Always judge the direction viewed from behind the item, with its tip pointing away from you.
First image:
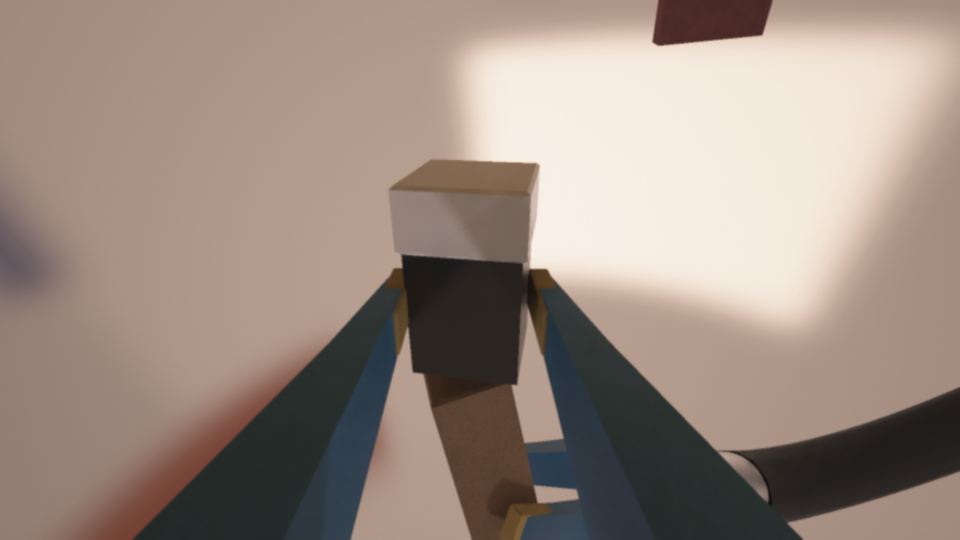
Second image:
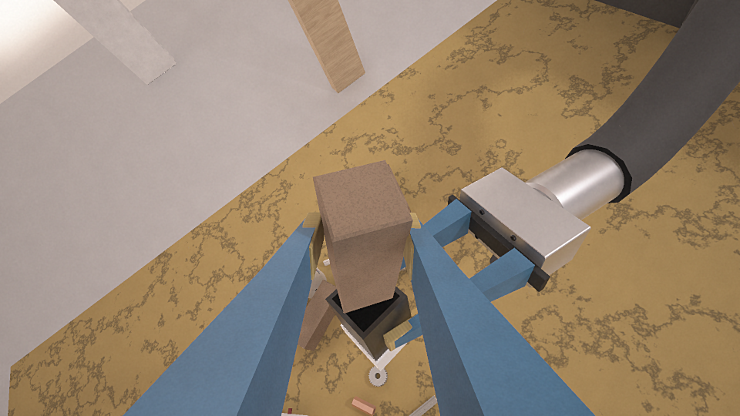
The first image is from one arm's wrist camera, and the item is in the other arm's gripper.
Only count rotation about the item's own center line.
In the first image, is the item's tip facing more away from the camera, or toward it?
toward

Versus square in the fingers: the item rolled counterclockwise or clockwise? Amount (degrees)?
18° counterclockwise
